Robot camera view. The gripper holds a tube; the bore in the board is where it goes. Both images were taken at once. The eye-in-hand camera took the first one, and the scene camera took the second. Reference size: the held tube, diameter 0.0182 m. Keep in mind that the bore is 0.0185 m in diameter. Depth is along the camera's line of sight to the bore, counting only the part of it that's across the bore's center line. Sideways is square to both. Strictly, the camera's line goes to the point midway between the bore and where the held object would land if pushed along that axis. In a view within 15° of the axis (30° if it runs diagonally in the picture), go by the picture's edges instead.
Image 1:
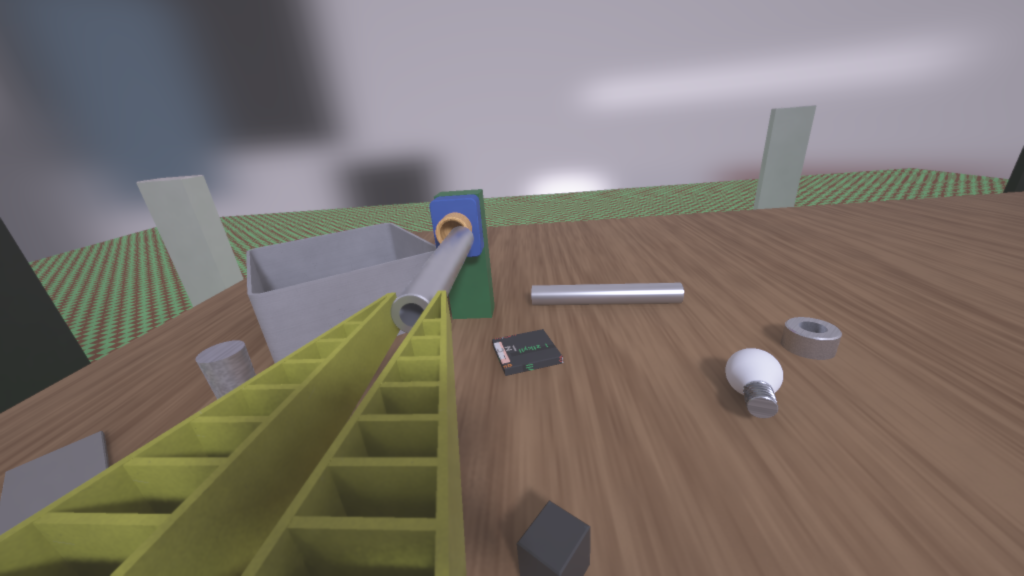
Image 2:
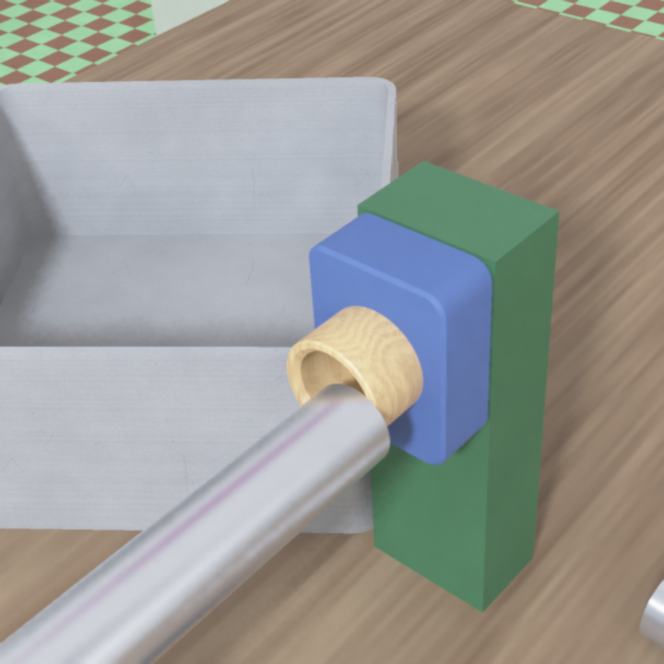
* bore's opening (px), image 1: (452,233)
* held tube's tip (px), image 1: (461,238)
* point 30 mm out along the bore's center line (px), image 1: (442,246)
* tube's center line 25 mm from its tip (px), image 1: (455,247)
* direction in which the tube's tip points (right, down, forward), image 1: [0.03, -0.37, 0.93]
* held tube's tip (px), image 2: (353,423)
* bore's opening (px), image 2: (330,394)
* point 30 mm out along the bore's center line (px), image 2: (223,479)
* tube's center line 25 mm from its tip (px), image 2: (269,493)
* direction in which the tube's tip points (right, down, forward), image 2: [0.63, -0.48, 0.61]
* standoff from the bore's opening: 0.6 mm
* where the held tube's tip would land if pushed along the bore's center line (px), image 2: (355,421)
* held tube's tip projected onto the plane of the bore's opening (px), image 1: (461,238)
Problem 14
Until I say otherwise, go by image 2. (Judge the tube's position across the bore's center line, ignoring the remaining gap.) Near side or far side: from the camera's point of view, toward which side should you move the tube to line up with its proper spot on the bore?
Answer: Far side
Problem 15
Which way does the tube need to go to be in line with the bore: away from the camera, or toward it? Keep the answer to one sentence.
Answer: It needs to go away from the camera.
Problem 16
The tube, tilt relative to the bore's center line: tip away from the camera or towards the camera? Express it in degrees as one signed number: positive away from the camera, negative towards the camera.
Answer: 3
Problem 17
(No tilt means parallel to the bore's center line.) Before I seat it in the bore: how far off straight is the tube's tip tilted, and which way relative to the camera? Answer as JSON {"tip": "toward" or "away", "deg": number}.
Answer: {"tip": "away", "deg": 3}
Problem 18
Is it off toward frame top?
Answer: No
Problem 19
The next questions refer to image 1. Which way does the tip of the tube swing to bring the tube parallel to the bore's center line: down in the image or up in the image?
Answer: up
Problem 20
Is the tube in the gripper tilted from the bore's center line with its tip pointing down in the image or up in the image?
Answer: down
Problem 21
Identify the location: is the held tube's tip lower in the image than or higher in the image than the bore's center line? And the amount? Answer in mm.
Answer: 3.4 mm lower
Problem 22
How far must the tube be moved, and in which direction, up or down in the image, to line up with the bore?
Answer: 3.4 mm up
